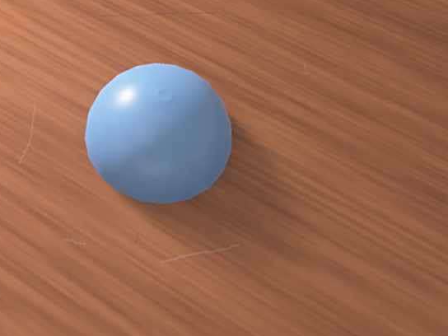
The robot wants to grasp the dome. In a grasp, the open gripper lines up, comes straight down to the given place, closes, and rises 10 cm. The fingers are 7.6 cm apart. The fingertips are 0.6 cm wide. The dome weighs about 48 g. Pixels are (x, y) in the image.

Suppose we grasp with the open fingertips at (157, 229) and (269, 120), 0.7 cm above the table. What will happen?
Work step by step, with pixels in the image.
Way in: clear.
The fingers overlap it by 1.0 cm from their tips.
They meet a corner or a slope.
That's too steep for friction to hold.
Answer: It slips out as the fingers close.
